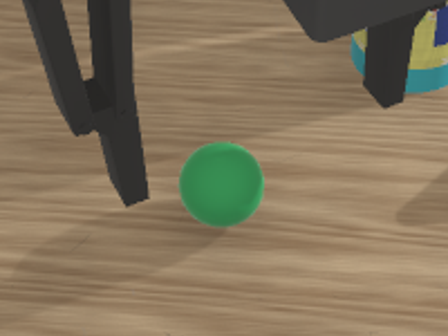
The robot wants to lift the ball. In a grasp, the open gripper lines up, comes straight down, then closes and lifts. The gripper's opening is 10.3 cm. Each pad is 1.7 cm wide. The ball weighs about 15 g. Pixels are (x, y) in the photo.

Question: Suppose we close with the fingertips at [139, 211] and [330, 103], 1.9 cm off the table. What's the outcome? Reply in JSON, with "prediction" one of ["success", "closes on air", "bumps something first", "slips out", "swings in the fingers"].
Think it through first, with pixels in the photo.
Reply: Way in: clear.
The fingers overlap it by 1.7 cm from their tips.
Width at the pads: 3.5 cm
Once gripped, the pads press on it about 15° from head-on.
Weight: about 15 g
Center of mass: [221, 184], 0.8 cm horizontally from the middle of where it's gripped
The pads can hold that.
Answer: {"prediction": "success"}
